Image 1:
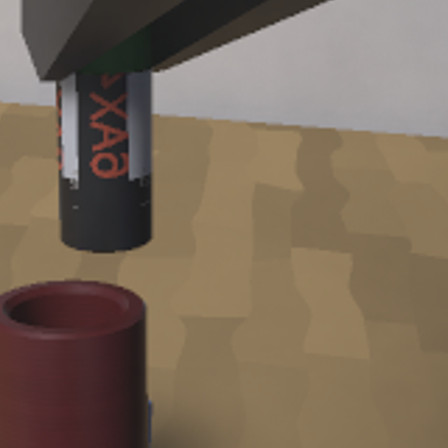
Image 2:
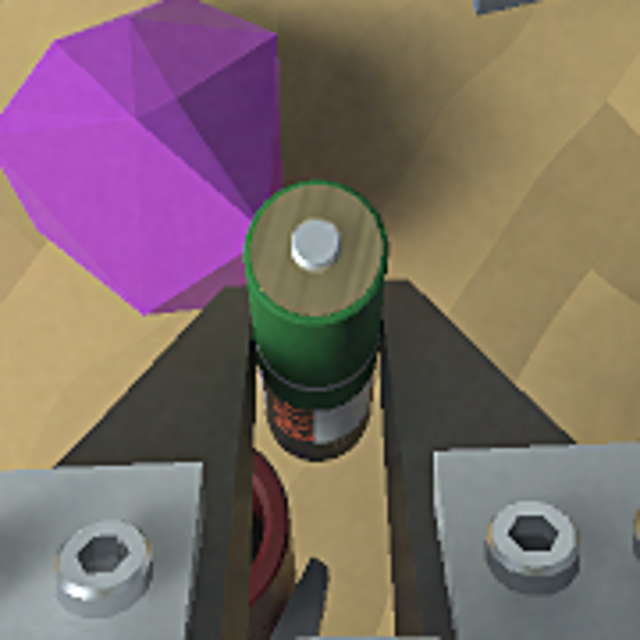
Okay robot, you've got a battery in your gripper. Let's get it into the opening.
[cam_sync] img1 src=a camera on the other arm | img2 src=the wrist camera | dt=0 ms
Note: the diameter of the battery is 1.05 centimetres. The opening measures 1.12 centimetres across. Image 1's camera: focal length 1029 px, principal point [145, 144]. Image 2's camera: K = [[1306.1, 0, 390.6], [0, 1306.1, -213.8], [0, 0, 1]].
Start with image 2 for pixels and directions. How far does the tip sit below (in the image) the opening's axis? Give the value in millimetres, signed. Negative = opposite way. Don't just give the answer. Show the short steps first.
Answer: Tip at [318, 404], opening at [204, 525]
Gap along the axis ≈ 2.5 mm
Pushed straight in, it lands at [318, 410]
Its miss has a component of 115.9 px toward the top of the picture
Scale that way ≈ 11.38 px/mm
Offset = 115.9 / 11.38 = 10.2 mm
Answer: -10.2
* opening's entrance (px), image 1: [66, 305]
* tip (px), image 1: [106, 240]
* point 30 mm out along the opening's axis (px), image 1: [59, 4]
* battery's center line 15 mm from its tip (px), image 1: [104, 110]
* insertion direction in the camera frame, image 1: [0.01, 0.98, 0.20]
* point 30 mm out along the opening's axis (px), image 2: [177, 453]
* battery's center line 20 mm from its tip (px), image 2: [317, 345]
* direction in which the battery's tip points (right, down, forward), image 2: [-0.04, 0.62, 0.78]
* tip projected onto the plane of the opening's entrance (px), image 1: [106, 261]

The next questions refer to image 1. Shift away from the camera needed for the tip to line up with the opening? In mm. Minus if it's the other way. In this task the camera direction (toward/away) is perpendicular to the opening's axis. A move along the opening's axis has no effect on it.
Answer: -13.9

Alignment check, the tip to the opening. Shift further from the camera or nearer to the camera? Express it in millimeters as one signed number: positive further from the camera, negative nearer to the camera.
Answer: -13.9

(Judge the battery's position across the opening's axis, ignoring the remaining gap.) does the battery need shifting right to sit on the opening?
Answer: no

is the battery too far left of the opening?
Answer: no
